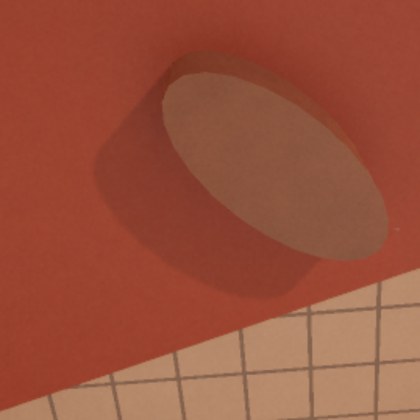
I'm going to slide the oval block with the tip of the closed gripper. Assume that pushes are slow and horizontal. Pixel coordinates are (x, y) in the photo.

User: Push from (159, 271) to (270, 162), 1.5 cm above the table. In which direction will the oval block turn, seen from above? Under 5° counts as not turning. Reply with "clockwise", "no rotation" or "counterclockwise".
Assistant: no rotation
